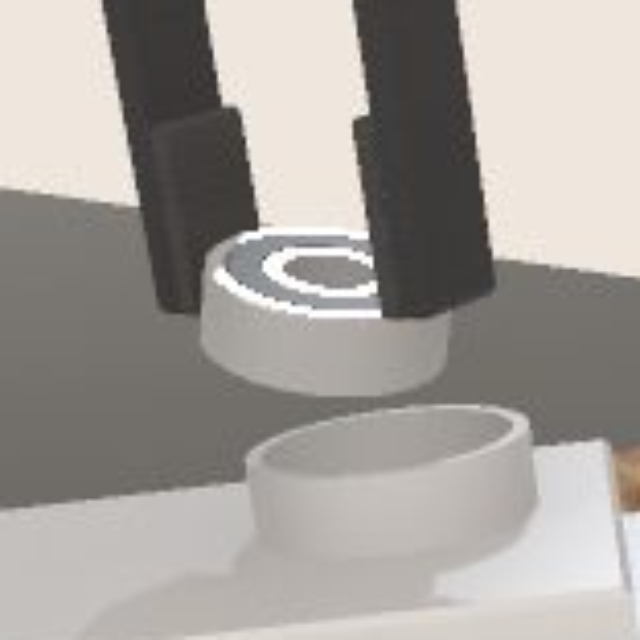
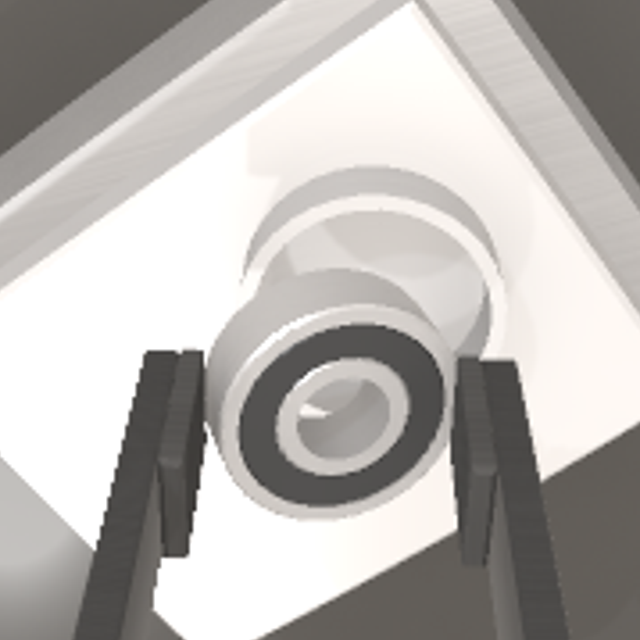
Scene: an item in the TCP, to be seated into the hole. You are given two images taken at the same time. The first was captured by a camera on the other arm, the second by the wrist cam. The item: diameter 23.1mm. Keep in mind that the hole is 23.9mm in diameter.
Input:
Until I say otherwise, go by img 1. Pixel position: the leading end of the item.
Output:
(323, 345)
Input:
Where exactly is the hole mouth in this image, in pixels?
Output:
(387, 440)
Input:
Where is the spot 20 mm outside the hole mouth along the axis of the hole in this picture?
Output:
(357, 227)
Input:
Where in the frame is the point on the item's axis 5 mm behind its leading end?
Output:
(327, 295)
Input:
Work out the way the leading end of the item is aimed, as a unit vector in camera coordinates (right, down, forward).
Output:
[-0.12, 0.86, 0.49]
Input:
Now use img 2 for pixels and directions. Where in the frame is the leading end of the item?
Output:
(320, 378)
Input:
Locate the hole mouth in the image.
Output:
(372, 319)
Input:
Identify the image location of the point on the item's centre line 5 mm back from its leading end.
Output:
(336, 405)
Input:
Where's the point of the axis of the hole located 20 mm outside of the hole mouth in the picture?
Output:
(375, 427)
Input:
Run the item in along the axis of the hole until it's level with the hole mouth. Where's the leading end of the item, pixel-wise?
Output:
(322, 331)
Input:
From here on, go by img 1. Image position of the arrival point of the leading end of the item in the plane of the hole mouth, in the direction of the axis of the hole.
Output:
(337, 441)
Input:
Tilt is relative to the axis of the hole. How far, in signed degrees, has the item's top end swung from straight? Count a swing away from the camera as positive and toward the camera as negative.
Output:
-13°
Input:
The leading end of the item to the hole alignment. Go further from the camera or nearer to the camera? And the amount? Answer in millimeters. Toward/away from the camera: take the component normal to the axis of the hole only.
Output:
Nearer, 2 mm
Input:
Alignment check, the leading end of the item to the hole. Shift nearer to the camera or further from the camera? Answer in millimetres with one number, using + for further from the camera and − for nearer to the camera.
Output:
-2
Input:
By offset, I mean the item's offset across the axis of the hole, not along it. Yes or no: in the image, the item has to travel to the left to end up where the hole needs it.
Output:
No
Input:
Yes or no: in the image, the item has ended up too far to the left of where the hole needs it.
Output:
Yes
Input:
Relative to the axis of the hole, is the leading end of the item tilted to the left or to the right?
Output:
Left
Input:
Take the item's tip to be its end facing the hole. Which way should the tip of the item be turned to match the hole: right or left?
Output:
Right
